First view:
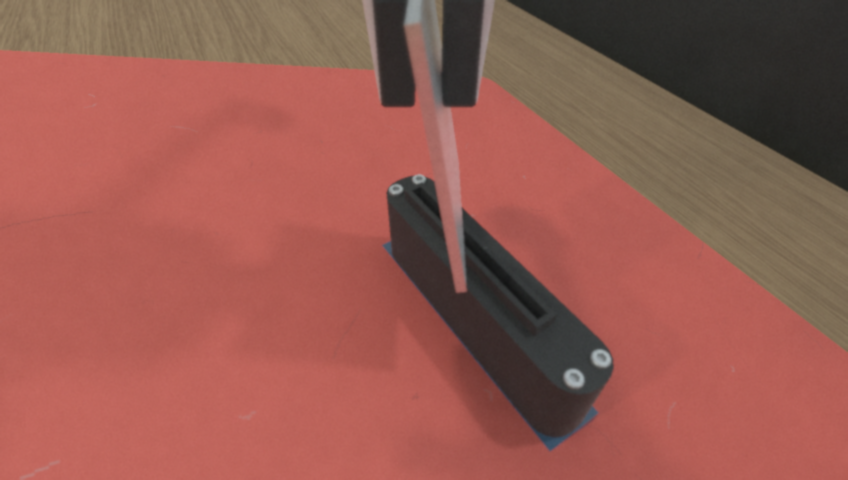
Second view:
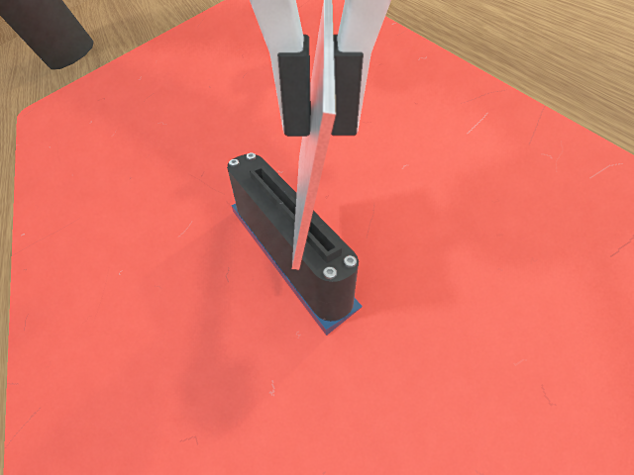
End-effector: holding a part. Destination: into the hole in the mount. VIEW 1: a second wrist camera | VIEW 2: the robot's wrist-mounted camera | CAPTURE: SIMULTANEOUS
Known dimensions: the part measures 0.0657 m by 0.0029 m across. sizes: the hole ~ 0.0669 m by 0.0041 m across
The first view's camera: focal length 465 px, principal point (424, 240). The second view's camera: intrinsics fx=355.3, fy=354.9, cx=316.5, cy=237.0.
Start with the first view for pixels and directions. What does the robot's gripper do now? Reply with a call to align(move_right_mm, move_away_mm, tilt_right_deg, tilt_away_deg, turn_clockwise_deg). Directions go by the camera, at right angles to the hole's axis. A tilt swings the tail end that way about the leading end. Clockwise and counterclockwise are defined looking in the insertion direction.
align(5.3, -6.5, 10, -5, -34)
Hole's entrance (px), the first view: (471, 244)
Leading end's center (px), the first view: (457, 217)
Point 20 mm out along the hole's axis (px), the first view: (476, 200)
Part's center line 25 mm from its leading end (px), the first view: (447, 152)
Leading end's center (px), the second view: (299, 206)
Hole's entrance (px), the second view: (290, 205)
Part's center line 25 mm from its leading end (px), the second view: (306, 165)
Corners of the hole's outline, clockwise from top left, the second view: (254, 170), (261, 168), (335, 247), (327, 251)
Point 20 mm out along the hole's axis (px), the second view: (287, 171)
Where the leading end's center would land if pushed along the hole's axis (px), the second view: (299, 215)
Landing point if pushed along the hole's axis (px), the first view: (457, 229)
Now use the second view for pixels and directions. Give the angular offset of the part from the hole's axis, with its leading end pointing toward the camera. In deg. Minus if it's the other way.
-7
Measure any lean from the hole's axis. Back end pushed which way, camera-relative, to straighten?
Away from the camera.
